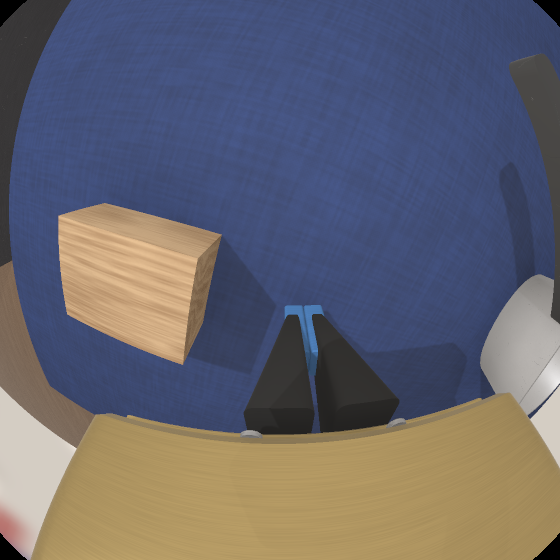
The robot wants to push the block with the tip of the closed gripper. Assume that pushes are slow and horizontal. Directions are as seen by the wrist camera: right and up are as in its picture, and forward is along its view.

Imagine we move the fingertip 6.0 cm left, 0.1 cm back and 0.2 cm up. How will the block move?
It slides, and turns clockwise by about 20° (seen from above).

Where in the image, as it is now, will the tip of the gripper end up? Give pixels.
(182, 311)

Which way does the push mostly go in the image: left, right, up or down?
left

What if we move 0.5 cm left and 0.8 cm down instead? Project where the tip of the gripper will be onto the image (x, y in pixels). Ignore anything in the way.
(293, 332)

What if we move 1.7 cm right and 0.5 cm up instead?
(337, 305)
